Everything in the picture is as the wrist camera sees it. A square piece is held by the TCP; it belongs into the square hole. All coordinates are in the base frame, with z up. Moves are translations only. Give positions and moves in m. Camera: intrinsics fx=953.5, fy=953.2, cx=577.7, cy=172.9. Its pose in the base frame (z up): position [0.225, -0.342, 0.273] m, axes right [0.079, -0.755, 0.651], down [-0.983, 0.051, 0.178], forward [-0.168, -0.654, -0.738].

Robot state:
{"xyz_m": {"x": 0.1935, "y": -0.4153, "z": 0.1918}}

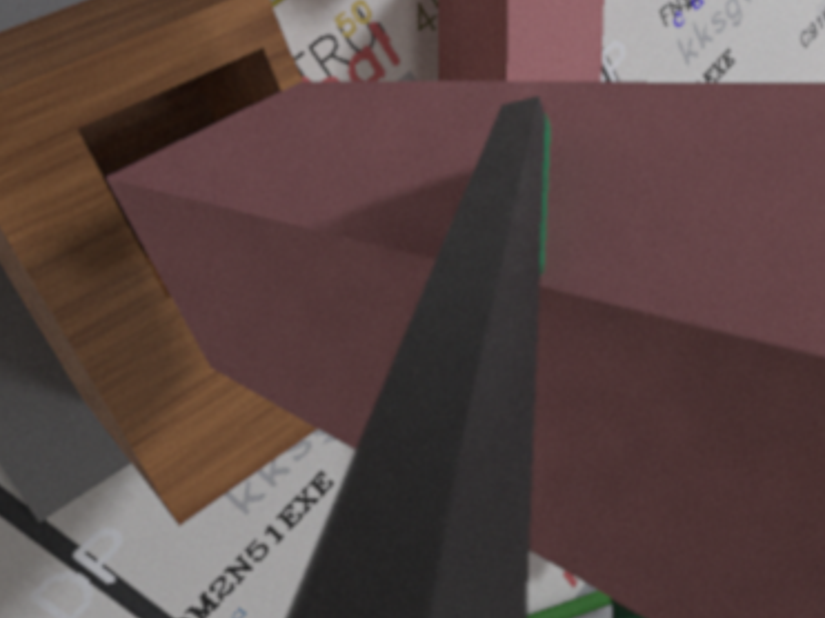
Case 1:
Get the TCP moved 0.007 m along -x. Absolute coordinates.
{"x": 0.1865, "y": -0.4153, "z": 0.1918}

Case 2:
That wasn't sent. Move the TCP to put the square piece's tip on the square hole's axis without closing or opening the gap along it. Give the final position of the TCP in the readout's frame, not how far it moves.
{"x": 0.1978, "y": -0.4175, "z": 0.1918}
